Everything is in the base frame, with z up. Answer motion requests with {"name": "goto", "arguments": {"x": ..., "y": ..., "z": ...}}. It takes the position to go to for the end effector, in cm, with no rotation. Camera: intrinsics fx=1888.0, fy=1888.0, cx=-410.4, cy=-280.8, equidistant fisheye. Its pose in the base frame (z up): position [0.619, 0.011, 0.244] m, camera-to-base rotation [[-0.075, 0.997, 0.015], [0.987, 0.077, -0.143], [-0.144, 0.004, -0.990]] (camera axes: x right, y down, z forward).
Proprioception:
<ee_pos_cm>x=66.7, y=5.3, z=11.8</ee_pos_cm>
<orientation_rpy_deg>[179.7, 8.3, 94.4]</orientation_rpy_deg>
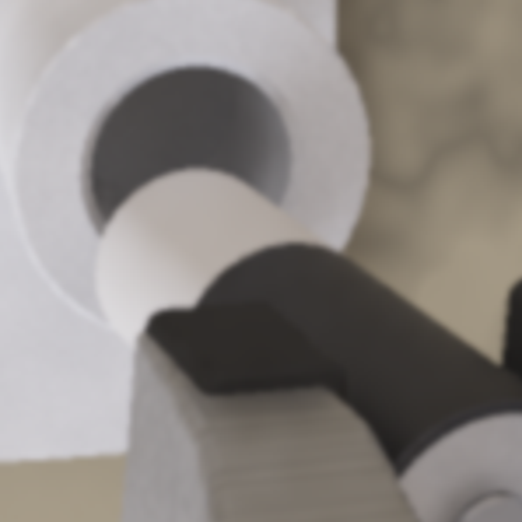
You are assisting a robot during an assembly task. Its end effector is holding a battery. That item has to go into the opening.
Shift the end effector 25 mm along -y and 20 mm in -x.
{"name": "goto", "arguments": {"x": 64.7, "y": 2.8, "z": 11.8}}
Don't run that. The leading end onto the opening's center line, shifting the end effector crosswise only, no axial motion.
{"name": "goto", "arguments": {"x": 65.8, "y": 5.3, "z": 11.8}}
